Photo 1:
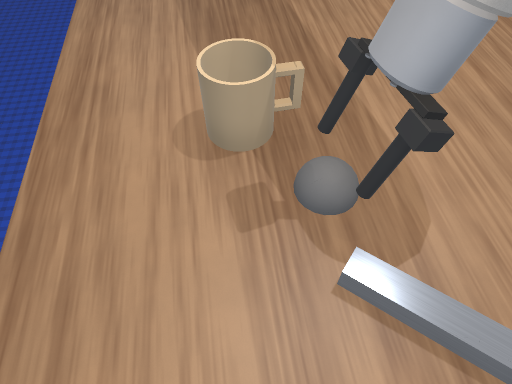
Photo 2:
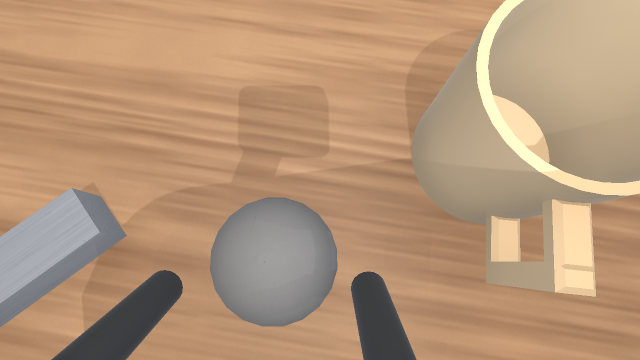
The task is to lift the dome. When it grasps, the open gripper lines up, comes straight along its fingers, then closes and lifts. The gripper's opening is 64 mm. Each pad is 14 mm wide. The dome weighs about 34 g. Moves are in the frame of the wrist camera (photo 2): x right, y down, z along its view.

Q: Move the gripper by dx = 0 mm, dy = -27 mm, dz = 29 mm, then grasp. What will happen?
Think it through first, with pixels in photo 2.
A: Open fingertips: [206, 209] and [344, 209]
Their height above the table: 12 mm
Way in: clear.
The fingers overlap it by 20 mm from their tips.
They meet a corner or a slope.
That's too steep for friction to hold.
Answer: It slips out as the fingers close.

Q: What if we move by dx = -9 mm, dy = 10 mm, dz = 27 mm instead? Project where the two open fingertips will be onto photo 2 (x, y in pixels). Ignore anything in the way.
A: [187, 290] and [327, 290]

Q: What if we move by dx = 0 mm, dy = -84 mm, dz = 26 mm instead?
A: [205, 85] and [345, 85]

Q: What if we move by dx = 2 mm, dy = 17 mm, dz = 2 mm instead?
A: [190, 328] and [354, 330]

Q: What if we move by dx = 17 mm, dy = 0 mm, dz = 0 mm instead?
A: [227, 286] and [394, 287]

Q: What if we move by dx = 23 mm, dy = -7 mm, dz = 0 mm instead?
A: [242, 267] and [410, 268]

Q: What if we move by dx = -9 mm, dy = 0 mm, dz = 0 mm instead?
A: [160, 286] and [327, 287]
